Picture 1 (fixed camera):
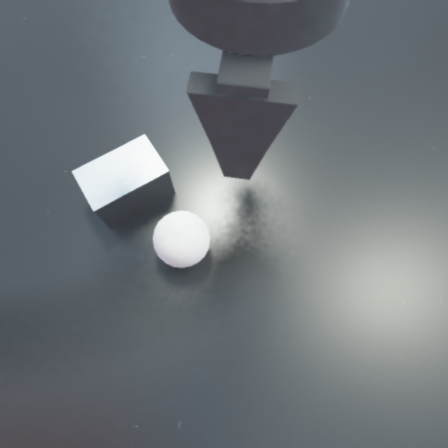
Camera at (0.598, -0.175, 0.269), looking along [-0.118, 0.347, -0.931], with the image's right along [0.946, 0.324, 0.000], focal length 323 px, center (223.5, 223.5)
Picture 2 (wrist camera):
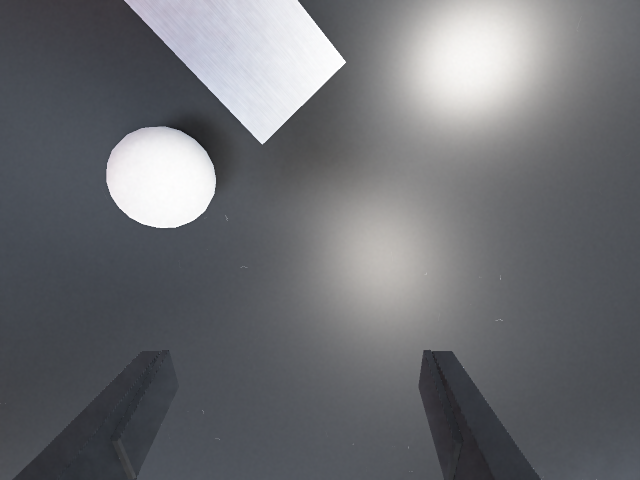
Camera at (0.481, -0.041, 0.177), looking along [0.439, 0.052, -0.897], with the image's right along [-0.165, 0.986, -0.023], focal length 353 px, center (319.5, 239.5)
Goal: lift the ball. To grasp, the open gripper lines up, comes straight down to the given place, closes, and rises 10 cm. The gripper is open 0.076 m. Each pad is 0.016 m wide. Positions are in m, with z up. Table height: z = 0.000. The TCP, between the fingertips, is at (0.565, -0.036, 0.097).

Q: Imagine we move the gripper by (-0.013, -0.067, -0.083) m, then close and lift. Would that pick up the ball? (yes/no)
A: yes

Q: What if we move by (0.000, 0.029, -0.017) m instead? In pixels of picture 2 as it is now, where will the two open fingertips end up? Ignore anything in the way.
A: (273, 342) and (487, 341)

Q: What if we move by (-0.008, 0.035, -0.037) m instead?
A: (298, 294) and (490, 293)

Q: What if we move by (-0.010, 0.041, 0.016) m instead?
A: (305, 409) and (598, 410)

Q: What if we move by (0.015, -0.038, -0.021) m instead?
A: (96, 341) and (297, 341)

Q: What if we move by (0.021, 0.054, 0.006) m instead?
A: (331, 450) and (566, 452)

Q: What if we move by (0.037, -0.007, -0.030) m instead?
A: (186, 373) and (362, 373)

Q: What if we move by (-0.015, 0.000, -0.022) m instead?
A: (198, 288) and (418, 287)

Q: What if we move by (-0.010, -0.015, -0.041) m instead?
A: (176, 267) and (366, 265)
